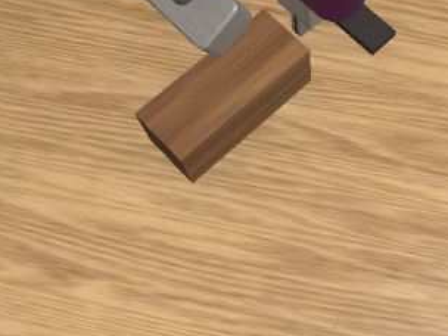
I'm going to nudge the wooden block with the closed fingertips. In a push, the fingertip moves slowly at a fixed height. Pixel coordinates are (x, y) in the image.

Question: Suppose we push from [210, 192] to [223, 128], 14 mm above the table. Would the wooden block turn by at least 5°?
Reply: Yes.
